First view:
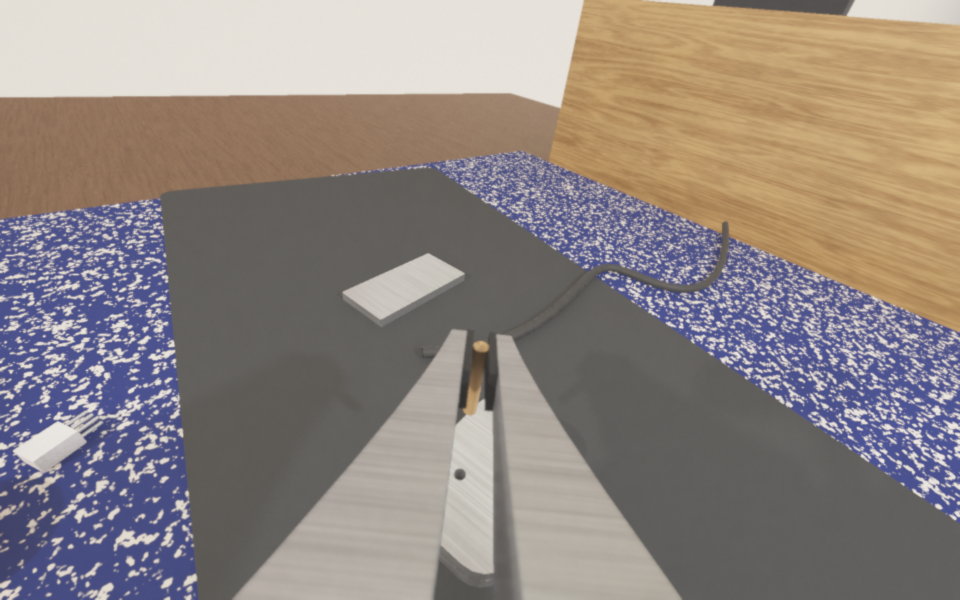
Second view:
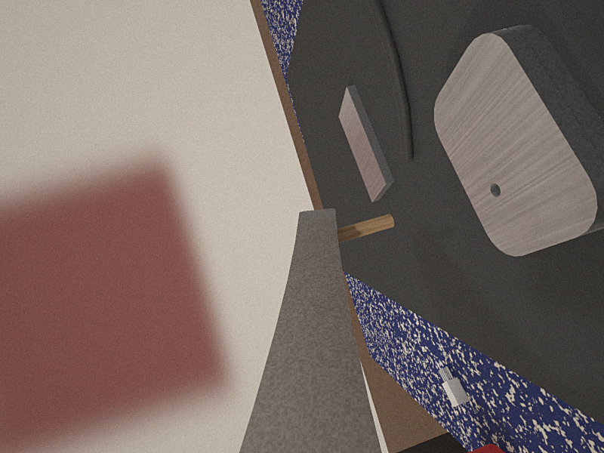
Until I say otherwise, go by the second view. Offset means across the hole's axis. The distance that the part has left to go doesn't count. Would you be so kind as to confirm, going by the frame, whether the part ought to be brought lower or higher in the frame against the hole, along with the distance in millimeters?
Lower, 0.6 mm

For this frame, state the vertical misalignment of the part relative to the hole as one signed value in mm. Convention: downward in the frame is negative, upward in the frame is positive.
+0.6 mm

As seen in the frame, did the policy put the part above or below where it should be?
Above
